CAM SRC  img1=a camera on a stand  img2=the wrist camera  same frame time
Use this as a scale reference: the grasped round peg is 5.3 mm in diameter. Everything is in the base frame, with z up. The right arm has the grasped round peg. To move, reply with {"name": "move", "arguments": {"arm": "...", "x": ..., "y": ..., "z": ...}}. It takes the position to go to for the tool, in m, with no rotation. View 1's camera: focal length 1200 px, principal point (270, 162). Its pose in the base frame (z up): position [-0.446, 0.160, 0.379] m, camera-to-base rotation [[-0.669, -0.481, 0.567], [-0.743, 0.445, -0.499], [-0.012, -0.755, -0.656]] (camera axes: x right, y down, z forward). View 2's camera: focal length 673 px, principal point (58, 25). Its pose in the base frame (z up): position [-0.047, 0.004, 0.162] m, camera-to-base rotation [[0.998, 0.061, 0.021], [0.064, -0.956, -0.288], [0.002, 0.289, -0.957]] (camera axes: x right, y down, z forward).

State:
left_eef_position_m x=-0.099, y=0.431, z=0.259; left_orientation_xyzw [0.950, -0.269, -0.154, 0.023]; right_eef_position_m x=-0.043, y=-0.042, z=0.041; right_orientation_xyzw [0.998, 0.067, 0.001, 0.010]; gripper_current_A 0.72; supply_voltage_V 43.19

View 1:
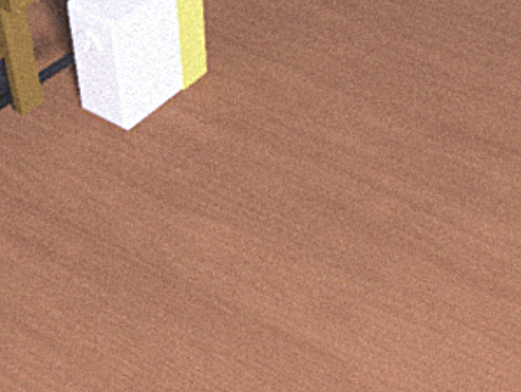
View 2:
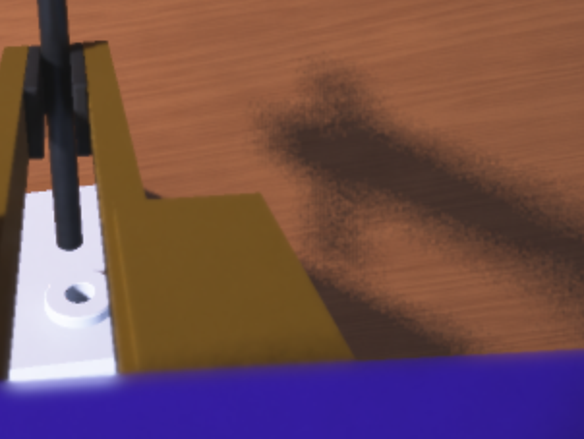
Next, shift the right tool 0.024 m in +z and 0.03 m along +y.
{"name": "move", "arguments": {"arm": "right", "x": -0.043, "y": -0.012, "z": 0.065}}
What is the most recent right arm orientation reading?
[0.998, 0.067, 0.001, 0.010]
